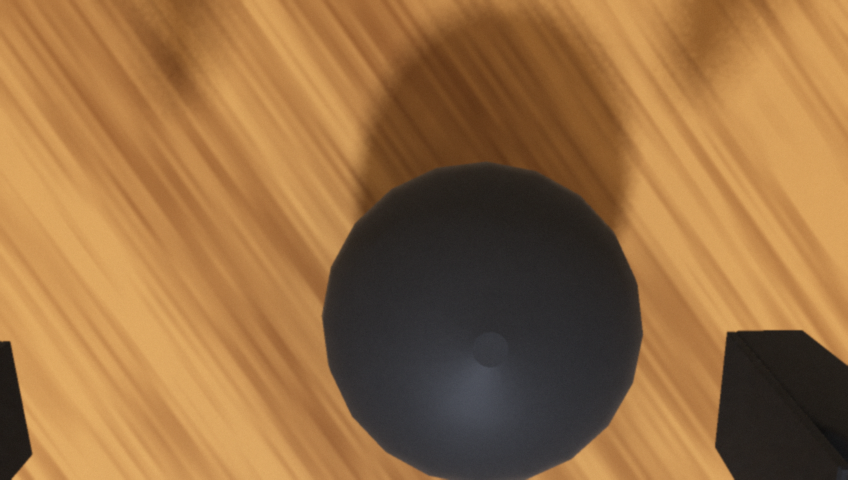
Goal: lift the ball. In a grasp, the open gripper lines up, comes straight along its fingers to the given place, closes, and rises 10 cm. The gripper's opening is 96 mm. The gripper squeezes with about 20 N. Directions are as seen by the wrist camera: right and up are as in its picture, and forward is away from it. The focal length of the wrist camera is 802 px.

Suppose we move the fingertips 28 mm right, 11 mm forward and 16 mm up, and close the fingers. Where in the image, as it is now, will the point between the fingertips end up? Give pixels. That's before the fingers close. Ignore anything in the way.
(558, 276)

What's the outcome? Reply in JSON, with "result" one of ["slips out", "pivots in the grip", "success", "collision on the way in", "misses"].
{"result": "slips out"}

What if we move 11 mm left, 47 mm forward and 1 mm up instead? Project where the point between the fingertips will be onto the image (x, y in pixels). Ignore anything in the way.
(330, 342)

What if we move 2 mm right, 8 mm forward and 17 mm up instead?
(385, 268)

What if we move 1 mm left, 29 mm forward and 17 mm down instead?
(374, 462)

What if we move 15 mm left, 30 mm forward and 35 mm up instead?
(296, 163)

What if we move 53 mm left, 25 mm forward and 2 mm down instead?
(66, 376)
